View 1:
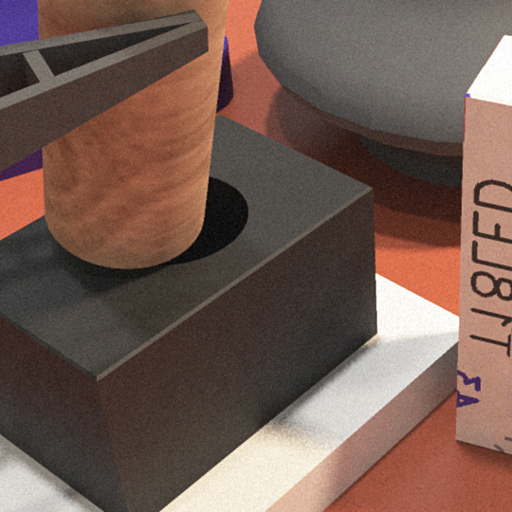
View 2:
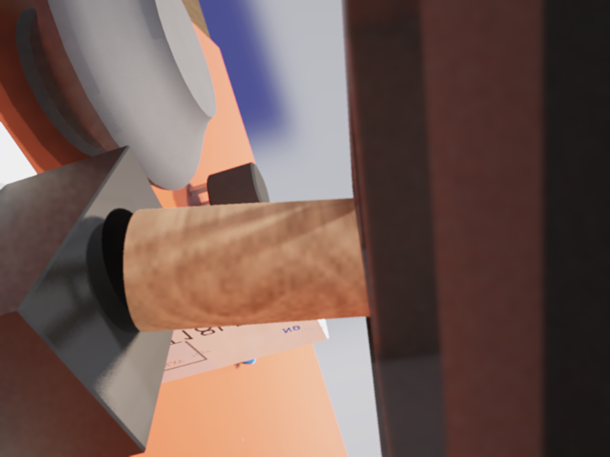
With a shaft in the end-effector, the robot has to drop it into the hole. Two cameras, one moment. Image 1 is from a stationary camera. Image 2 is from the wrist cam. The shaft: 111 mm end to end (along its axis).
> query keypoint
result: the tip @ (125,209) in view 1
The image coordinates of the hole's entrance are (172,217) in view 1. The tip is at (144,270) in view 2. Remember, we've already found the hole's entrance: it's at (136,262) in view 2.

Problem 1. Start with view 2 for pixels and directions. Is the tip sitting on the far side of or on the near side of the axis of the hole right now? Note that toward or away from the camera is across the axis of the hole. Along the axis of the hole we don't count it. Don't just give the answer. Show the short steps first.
View 2: tip at (144,270), hole at (136,262)
View 1: tip at (125,209), hole at (172,217)
Let g be the gap along the axis, d the offset away from view 2's camera, and s the offset downward in view 2
s ≈ 2.4 mm
In view 2 it looks 1.4 mm out along the axis: 0.9 g + 0.44 d = 1.4
In view 1 it looks -8.2 mm across the axis (right is positive): 1.0 d + 0.1 s = -8.2
Solving: g = 5.7 mm, d = -8.4 mm
So: Near side
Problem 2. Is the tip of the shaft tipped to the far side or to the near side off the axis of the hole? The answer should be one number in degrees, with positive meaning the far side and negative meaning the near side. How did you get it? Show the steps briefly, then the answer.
If it were straight, the shaft would be seen about 65° from end-on
It's seen about 73° from end-on
Its back end leans 73 - 65 = 8° to the far side, so its tip points to the near side
So: -8
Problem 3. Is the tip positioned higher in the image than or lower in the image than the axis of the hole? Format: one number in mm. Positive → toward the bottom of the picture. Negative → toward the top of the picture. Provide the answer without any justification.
2.4
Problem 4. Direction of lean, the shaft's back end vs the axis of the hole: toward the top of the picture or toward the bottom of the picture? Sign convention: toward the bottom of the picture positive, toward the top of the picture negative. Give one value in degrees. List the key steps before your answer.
Tip at (144,270)
50 mm back along its center line: (353,257)
If it were straight, that would be at (347,211)
The difference has a component of 47.4 px toward the bottom of the picture
At about 4.22 px/mm, that's 47.4 / 4.22 = 11.2 mm
Its back end leans asin(11.2 / 50) = 13° that way, so its tip points toward the top of the picture
So: 13
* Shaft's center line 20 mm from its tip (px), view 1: (128,133)
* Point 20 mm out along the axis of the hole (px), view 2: (208,241)
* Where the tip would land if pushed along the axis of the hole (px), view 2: (123,276)
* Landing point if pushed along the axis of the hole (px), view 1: (130,233)
